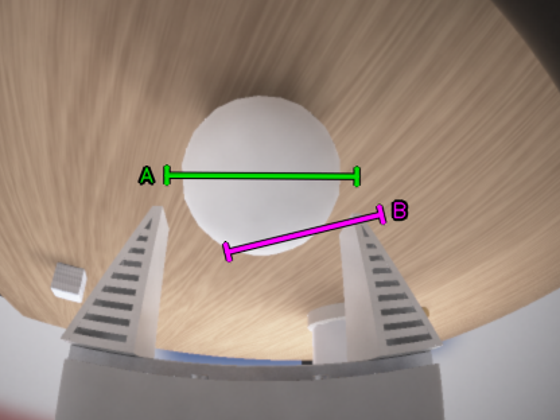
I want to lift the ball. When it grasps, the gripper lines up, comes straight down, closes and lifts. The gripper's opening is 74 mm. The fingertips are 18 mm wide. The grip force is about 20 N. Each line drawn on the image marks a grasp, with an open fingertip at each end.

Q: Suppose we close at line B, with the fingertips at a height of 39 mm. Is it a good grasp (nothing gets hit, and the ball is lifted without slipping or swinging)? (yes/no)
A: no
